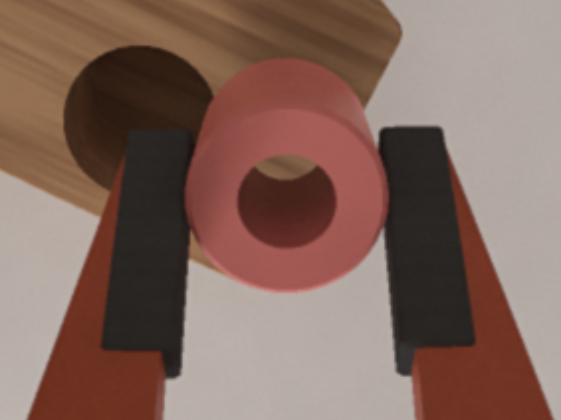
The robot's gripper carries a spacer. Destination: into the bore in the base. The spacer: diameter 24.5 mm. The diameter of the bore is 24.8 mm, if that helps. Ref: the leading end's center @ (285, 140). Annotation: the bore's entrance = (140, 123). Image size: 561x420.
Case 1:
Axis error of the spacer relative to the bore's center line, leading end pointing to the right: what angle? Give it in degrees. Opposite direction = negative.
0
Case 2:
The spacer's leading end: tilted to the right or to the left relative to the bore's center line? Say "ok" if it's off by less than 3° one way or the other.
ok
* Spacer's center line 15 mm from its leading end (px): (286, 171)
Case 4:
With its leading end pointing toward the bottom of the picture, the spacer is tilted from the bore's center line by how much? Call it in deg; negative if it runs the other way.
0
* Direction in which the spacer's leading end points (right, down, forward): [0.01, -0.27, 0.96]
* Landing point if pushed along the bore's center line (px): (285, 125)
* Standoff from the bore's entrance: 8.6 mm
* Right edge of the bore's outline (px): (219, 123)
